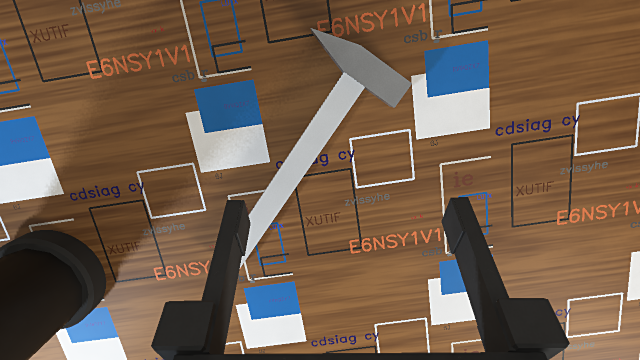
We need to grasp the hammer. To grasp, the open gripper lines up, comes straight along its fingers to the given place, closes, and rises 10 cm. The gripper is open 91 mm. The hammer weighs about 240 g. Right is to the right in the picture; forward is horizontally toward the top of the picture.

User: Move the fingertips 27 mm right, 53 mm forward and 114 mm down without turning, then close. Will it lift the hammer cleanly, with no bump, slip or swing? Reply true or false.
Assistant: true
